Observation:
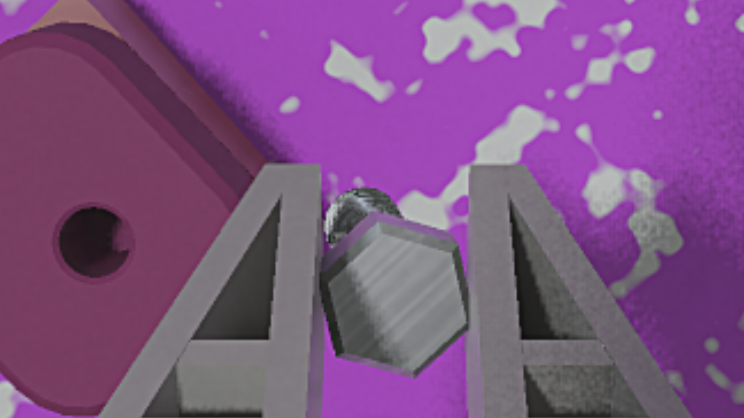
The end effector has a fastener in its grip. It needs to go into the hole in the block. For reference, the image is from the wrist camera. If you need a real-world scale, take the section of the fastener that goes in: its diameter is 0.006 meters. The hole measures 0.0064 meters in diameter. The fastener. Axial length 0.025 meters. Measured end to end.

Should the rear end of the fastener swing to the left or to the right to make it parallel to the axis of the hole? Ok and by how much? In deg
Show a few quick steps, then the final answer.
Tip at (362, 224)
20 mm back along its center line: (389, 284)
If it were straight, that would be at (358, 270)
The difference has a component of 31.4 px to the right
At about 15.01 px/mm, that's 31.4 / 15.01 = 2.1 mm
Its rear end leans asin(2.1 / 20) = 6° that way, so its tip points to the left
=> Left, 6°

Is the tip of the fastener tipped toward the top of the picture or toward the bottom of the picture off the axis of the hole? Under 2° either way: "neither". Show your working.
Tip at (362, 224)
20 mm back along its center line: (389, 284)
If it were straight, that would be at (358, 270)
The difference has a component of 14.1 px toward the bottom of the picture
At about 14.77 px/mm, that's 14.1 / 14.77 = 1.0 mm
Its rear end leans asin(1.0 / 20) = 3° that way, so its tip points toward the top of the picture
=> Up

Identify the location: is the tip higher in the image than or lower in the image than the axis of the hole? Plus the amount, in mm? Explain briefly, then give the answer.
Tip at (362, 224), hole at (93, 243)
Gap along the axis ≈ 26.3 mm
Pushed straight in, it lands at (367, 177)
Its miss has a component of 65.6 px toward the top of the picture
Scale that way ≈ 11.15 px/mm
Offset = 65.6 / 11.15 = 5.9 mm
=> Higher, 5.9 mm
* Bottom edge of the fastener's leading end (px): (362, 261)
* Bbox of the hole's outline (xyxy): [58, 208, 129, 278]
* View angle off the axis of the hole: 13°
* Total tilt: 7°
